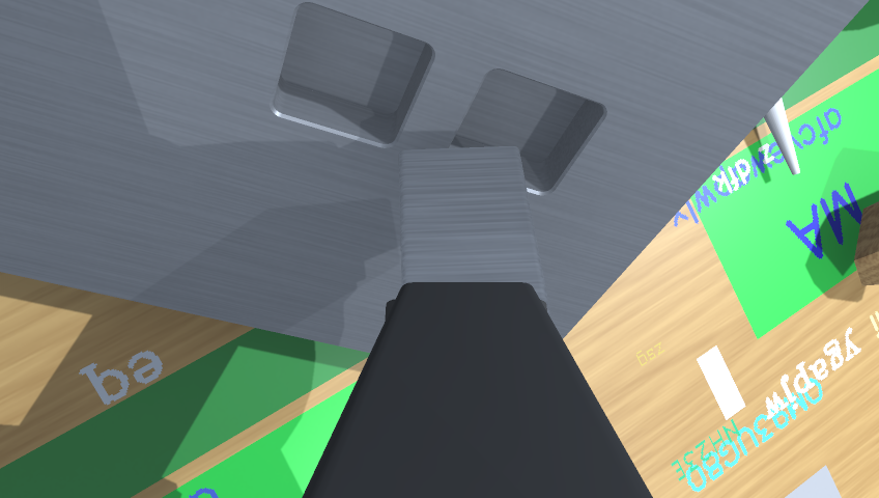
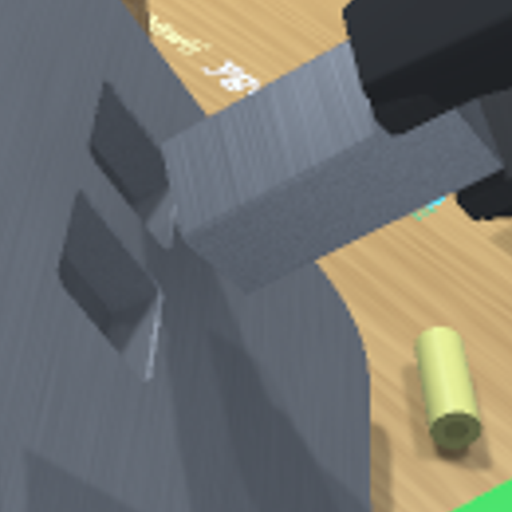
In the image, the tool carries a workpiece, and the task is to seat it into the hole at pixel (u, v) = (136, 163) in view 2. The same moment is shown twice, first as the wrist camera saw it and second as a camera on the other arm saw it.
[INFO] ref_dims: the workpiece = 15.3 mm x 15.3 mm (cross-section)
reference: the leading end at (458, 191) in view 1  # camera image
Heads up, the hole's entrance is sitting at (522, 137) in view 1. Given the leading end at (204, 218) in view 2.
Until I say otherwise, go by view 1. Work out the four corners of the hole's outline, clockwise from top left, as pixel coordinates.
(491, 67), (608, 108), (548, 195), (441, 163)
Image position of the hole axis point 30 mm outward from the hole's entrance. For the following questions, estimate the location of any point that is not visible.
(543, 319)
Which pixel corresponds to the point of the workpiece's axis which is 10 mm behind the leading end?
(463, 248)
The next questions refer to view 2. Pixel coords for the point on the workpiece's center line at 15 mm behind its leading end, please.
(314, 161)
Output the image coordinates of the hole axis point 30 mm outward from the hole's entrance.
(353, 52)
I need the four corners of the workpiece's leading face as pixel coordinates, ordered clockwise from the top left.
(160, 140), (225, 198), (249, 297), (181, 240)
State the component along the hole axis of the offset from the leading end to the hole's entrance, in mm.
5.5
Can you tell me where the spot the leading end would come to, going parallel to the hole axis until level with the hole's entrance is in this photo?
(166, 237)
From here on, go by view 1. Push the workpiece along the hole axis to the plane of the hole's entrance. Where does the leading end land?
(457, 164)
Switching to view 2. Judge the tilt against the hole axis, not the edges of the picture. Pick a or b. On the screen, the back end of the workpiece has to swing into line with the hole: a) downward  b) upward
a
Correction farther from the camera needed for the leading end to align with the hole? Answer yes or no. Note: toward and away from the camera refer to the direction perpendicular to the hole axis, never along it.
yes
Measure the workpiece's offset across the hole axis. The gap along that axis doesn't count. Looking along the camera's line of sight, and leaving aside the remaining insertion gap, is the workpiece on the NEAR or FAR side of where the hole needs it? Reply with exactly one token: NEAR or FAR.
NEAR
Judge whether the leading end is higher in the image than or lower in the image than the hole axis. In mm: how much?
9.6 mm lower
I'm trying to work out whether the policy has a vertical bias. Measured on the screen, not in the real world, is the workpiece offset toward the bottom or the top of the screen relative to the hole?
Bottom
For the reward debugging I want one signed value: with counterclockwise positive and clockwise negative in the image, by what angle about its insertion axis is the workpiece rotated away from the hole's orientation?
21°
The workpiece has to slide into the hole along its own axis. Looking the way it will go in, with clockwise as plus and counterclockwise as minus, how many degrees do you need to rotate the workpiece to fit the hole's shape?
+21°
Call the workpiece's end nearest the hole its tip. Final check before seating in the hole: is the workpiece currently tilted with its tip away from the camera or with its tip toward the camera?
It is tilted with its tip 3° toward the camera.
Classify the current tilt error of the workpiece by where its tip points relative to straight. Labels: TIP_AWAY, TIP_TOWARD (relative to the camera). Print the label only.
TIP_TOWARD
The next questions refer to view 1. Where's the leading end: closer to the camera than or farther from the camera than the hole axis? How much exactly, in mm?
3.9 mm farther
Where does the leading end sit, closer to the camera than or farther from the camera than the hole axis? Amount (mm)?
3.9 mm farther
